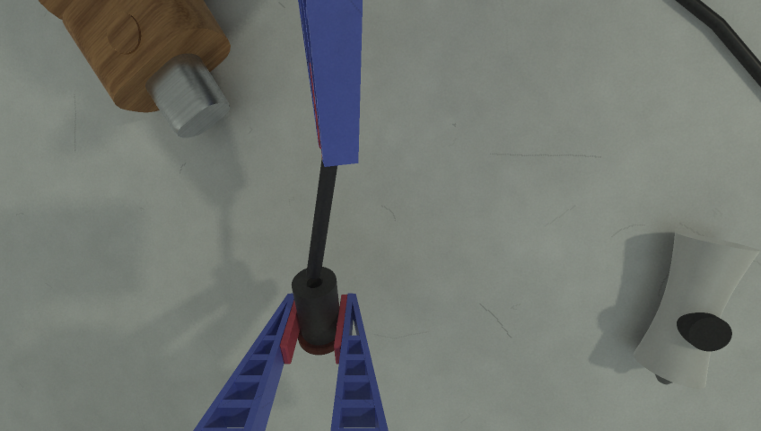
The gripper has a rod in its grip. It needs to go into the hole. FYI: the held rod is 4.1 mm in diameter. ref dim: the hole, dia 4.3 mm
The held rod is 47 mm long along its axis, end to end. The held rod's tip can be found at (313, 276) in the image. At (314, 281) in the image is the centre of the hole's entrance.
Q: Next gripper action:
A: Swing the rod's tail end 14° left and 9° closer to the camera, pivoting on its tip. Then guide it straight in.
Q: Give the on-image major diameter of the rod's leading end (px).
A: 11 px
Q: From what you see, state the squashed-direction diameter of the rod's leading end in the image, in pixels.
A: 6 px
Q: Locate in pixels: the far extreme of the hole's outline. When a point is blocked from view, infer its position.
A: (313, 276)
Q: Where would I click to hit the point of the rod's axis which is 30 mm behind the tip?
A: (328, 174)
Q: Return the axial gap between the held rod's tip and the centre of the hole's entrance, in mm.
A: 2.0 mm
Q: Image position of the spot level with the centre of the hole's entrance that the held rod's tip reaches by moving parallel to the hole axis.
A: (314, 281)
